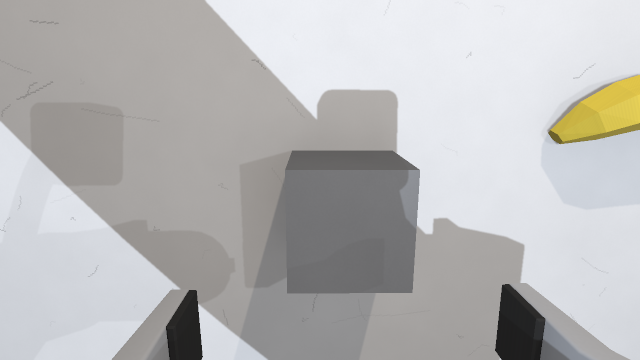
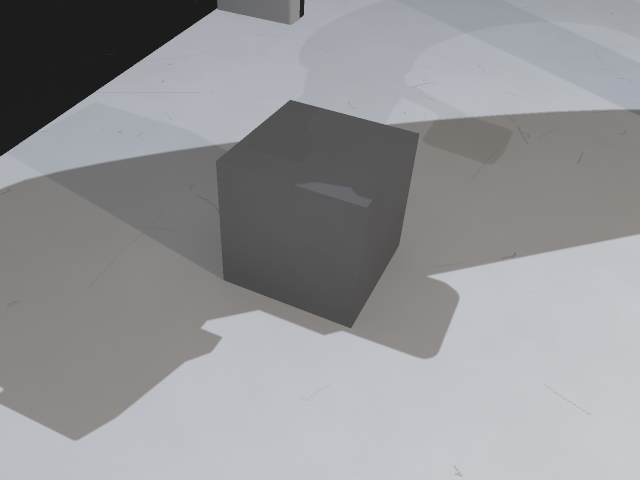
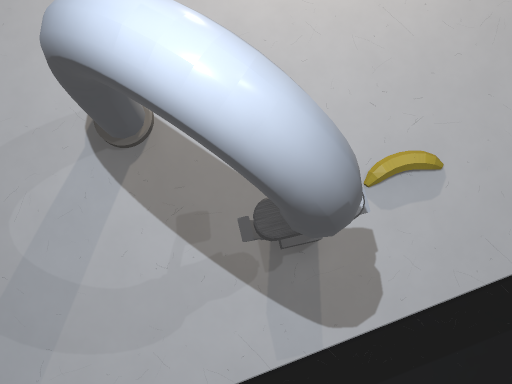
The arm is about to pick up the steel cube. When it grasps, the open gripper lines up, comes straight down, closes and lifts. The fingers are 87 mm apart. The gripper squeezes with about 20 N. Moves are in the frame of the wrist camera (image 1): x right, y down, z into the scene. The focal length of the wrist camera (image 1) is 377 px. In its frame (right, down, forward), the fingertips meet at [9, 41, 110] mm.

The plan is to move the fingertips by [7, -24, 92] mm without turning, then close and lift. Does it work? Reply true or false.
true

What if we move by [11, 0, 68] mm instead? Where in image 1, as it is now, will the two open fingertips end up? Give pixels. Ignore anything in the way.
[270, 268] and [454, 265]

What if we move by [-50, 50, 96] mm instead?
[164, 347] and [324, 344]

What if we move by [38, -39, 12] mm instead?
[328, 189] and [595, 185]

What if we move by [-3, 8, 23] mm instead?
[214, 320] and [459, 315]

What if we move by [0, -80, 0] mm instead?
[200, 46] and [497, 44]

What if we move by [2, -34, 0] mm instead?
[205, 208] and [503, 203]
